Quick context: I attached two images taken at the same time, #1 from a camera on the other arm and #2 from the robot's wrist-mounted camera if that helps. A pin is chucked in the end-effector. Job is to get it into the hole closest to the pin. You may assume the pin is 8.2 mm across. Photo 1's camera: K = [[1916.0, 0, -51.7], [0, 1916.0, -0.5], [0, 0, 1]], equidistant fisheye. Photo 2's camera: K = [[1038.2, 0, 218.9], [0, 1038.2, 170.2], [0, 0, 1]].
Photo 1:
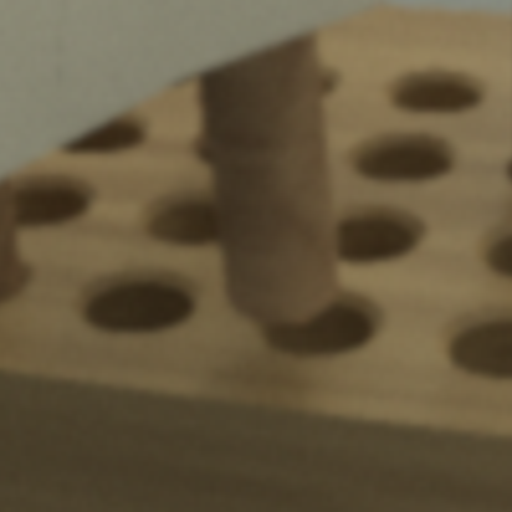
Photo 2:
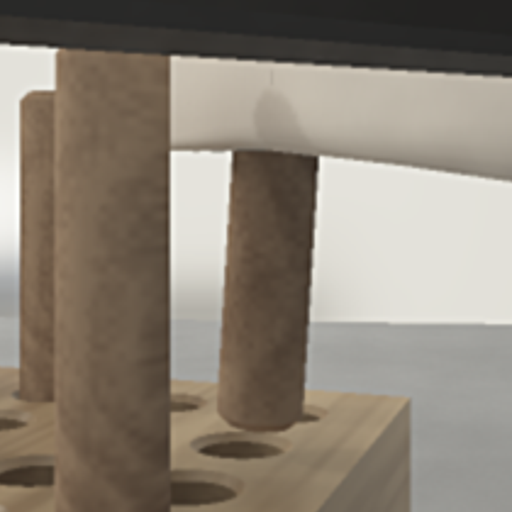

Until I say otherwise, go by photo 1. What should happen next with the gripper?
Swing the pin's upper end 3 degrees to the right and 3 degrees away from the viewer, pivoting on its tip. Shift the pin 2.4 mm to the right and 1.8 mm away from the viewer. Then slide it straight in.

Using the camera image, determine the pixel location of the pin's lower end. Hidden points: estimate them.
(284, 302)

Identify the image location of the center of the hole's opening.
(317, 320)

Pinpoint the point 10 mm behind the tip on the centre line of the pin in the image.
(271, 183)

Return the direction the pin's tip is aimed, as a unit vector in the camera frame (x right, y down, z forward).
[0.17, 0.91, 0.39]

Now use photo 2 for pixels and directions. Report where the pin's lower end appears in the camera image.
(259, 422)

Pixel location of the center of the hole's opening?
(241, 444)

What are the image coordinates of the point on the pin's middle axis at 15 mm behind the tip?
(268, 265)

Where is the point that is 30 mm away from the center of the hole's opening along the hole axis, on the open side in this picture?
(241, 134)

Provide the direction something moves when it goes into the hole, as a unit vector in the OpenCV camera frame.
[0.00, 1.00, 0.00]

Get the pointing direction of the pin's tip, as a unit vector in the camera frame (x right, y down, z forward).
[-0.06, 1.00, 0.06]

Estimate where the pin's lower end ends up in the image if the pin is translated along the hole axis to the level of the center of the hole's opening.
(259, 451)

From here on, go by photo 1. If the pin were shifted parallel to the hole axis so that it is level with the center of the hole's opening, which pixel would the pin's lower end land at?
(285, 334)
